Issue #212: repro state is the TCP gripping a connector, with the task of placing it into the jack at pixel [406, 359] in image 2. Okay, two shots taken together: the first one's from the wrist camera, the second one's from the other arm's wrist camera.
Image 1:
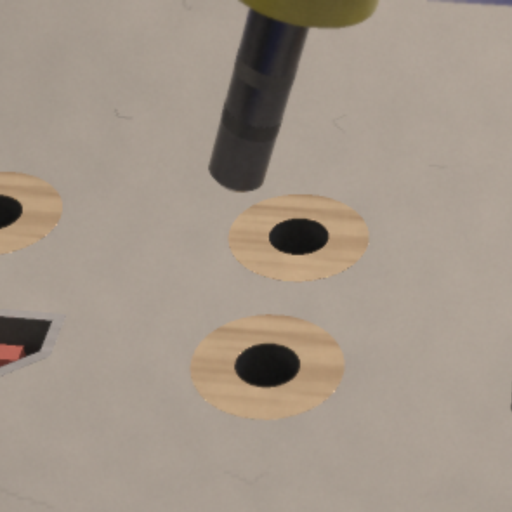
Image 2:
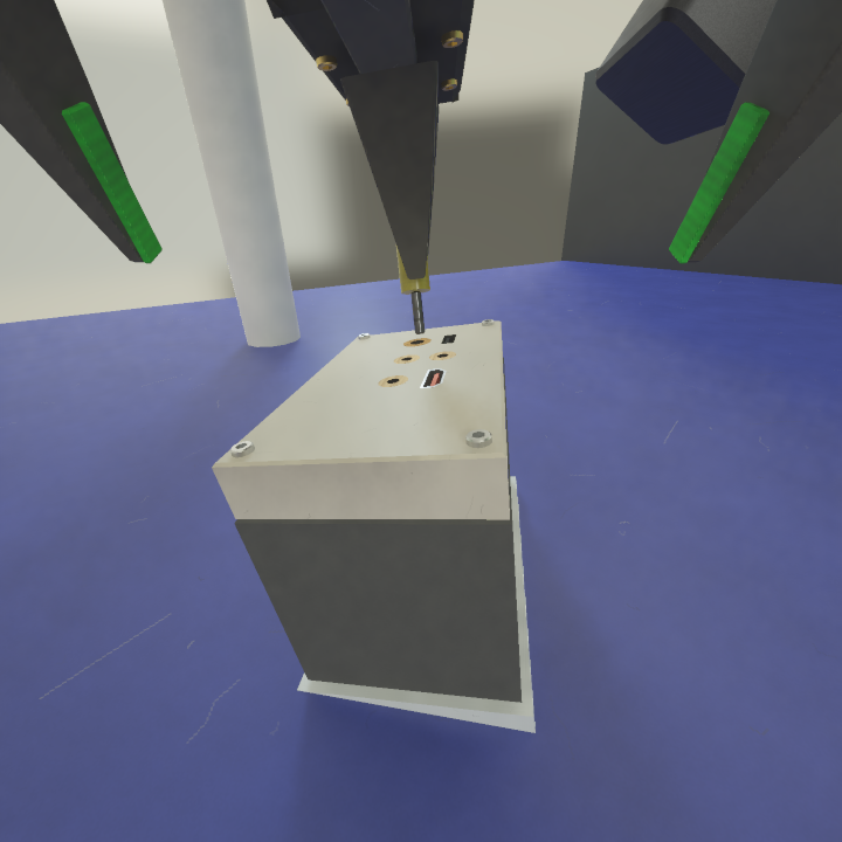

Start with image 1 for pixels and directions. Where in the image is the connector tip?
(234,179)

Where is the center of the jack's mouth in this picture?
(298,236)

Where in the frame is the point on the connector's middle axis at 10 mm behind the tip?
(273,38)

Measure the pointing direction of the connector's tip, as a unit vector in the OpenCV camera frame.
[-0.28, 0.61, 0.74]

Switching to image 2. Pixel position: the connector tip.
(420,334)

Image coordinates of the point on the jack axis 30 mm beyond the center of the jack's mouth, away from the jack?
(392,272)

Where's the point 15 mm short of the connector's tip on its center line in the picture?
(415,288)

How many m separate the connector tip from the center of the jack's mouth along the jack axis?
0.0093 m

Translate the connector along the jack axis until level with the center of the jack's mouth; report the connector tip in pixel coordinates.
(424,359)

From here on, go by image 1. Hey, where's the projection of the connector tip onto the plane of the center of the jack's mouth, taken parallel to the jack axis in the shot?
(243,297)

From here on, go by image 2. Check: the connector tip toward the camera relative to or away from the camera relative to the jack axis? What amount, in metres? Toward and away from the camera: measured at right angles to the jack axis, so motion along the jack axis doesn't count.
Toward, 0.0042 m

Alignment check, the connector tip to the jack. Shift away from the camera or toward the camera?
Away

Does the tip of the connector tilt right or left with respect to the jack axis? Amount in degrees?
Left, 3°

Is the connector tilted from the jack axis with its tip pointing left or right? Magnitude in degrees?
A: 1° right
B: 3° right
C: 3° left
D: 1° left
C

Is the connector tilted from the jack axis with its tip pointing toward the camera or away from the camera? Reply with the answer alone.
Toward

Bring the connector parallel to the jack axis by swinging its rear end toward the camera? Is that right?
Yes
